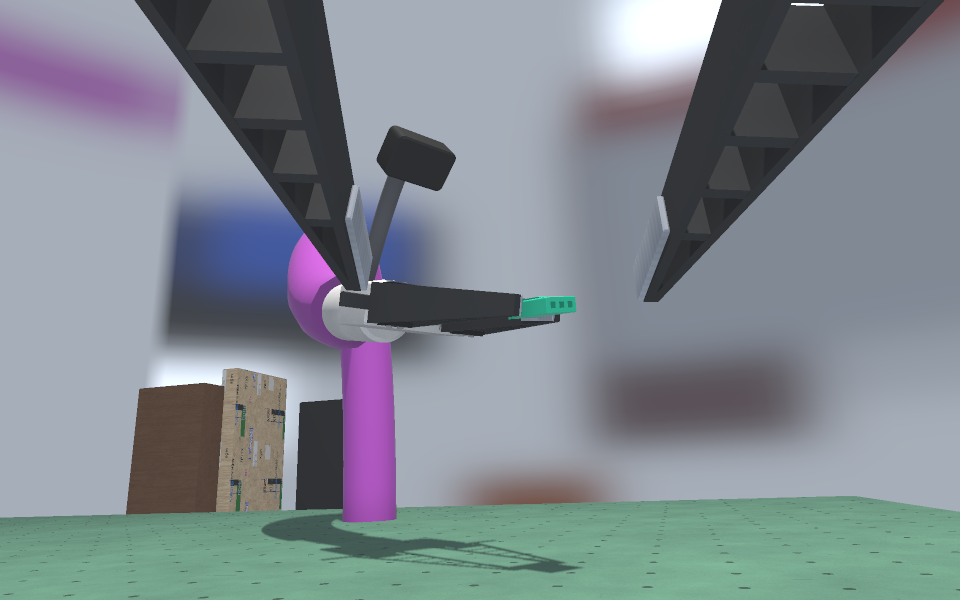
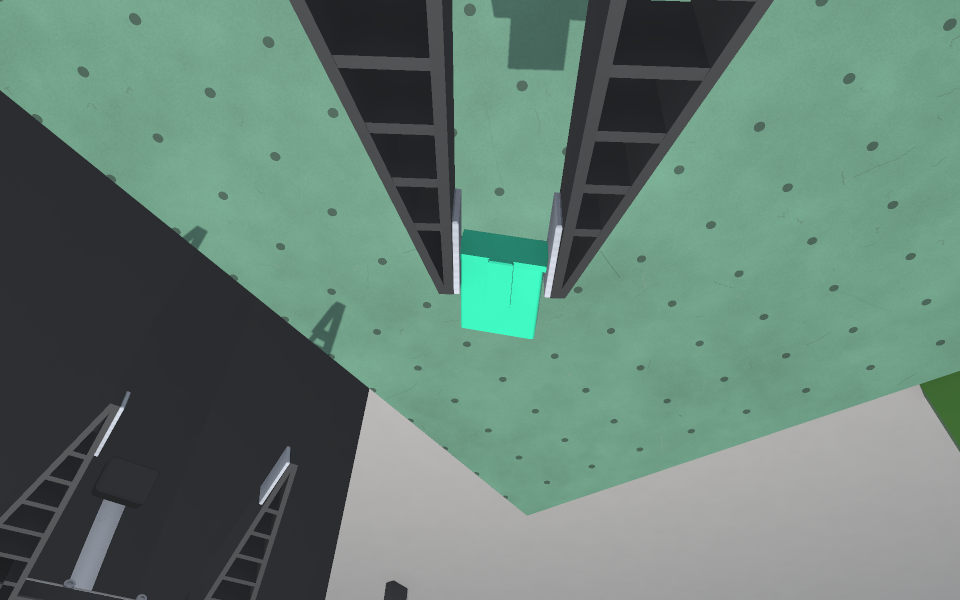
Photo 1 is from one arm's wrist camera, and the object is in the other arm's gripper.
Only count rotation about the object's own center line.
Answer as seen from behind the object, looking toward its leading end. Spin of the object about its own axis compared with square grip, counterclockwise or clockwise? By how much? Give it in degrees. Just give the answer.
9 degrees clockwise
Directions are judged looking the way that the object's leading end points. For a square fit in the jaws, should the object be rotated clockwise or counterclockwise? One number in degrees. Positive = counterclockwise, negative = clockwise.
9
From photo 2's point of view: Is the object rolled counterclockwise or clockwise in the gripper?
Clockwise
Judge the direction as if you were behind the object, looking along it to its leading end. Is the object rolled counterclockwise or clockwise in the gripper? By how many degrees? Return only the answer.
9 degrees clockwise
